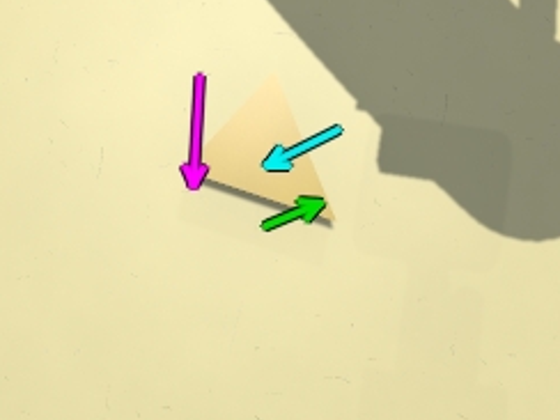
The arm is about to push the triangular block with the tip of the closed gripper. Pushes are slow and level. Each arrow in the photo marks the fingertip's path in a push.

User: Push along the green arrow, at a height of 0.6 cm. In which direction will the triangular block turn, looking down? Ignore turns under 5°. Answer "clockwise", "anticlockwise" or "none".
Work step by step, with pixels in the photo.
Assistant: The push goes from (265, 225) to (320, 203).
In the photo, it goes mostly right.
The center of mass is at (264, 154).
The push's line passes below the center of mass.
Pushing right, below the center of mass, turns it counterclockwise.
Answer: anticlockwise
